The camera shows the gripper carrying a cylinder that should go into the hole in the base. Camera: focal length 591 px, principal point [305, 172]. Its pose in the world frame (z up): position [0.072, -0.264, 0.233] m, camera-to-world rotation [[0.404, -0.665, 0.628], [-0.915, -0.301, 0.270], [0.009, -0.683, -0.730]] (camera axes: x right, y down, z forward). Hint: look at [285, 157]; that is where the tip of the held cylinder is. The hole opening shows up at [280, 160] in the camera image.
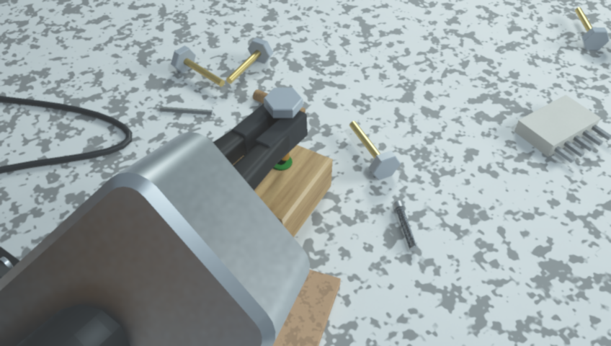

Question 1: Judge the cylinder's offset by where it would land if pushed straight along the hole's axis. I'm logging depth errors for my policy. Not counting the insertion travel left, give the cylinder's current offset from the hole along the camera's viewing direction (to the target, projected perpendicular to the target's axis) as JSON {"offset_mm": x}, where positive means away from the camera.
{"offset_mm": -2}
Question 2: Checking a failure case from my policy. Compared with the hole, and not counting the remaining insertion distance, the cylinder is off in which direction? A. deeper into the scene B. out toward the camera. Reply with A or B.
B
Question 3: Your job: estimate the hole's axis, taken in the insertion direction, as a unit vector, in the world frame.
[0.00, 0.00, -1.00]
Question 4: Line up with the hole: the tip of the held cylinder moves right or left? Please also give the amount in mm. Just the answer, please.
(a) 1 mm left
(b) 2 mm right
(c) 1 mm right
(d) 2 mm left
d
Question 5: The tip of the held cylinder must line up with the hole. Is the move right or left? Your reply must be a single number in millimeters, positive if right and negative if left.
-2
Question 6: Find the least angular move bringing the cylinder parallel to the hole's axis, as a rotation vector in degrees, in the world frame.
[-1, 2, 0]
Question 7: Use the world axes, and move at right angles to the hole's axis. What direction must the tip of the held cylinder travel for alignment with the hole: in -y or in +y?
+y
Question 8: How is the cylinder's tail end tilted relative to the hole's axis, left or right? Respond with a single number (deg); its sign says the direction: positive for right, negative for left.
0
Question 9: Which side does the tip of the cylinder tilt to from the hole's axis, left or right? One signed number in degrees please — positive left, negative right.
0
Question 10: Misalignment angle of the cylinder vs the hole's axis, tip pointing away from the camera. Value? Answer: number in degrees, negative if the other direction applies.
+2
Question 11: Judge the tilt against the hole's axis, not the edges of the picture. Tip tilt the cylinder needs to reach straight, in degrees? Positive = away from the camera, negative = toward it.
-2°
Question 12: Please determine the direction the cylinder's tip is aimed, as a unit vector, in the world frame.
[0.03, 0.01, -1.00]
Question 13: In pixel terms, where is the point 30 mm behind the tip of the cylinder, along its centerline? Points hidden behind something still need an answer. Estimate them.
[283, 112]
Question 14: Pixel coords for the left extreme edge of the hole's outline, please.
[275, 161]
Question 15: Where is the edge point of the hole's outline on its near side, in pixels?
[280, 164]
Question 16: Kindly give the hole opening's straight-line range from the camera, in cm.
29.3 cm
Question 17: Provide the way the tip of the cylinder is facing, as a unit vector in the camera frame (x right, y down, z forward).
[-0.01, 0.66, 0.75]
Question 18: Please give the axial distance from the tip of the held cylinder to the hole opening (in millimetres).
4 mm
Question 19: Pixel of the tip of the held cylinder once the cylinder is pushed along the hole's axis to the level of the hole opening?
[285, 163]
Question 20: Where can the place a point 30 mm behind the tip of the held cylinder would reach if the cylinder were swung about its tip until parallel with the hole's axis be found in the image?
[283, 110]
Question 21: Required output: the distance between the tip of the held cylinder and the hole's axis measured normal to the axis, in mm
3 mm
